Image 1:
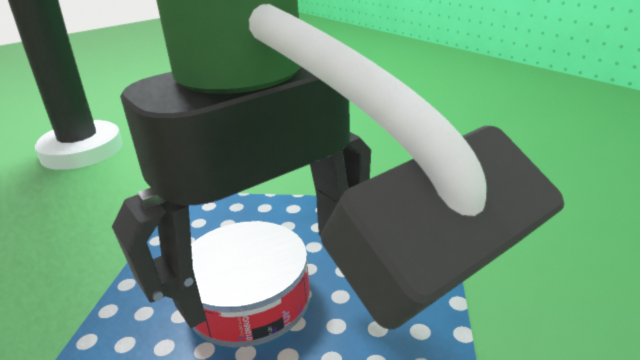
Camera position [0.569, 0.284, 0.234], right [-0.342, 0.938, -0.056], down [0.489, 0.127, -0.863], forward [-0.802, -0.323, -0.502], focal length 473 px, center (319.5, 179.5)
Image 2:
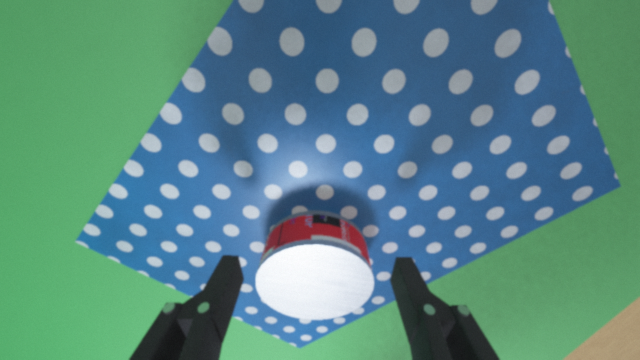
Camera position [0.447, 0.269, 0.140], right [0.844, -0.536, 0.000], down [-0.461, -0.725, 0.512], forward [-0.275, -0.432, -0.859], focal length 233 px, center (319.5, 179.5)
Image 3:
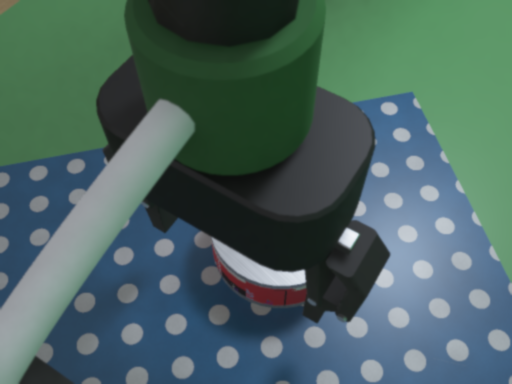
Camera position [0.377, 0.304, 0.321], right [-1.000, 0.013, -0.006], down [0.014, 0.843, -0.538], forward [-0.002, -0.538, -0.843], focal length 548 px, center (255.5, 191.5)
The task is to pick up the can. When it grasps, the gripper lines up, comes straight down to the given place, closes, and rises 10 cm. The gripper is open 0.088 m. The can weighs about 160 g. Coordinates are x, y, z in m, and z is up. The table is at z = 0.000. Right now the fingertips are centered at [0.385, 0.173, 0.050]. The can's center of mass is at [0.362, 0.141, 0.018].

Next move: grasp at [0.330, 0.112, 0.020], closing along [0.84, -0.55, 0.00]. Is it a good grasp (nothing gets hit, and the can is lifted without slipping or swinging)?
No.

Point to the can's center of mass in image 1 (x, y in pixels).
[245, 279]
